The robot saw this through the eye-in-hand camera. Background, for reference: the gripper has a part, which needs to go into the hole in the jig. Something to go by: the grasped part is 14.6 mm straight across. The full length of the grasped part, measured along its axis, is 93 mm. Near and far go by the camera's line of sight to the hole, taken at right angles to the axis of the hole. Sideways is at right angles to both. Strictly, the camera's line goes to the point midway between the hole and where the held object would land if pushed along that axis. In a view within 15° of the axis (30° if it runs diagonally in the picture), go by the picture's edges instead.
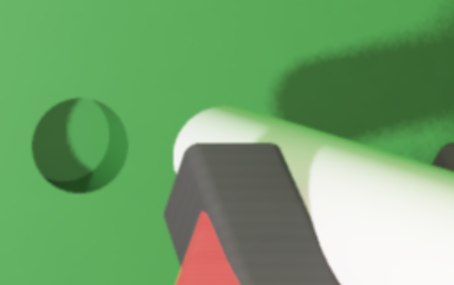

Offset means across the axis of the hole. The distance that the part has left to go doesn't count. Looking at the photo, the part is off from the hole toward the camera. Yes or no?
No

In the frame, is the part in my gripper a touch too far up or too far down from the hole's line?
up

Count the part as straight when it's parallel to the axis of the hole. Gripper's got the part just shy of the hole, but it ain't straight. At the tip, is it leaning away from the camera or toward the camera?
Away

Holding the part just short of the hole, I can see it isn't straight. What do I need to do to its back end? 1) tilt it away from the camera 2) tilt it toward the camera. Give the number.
1
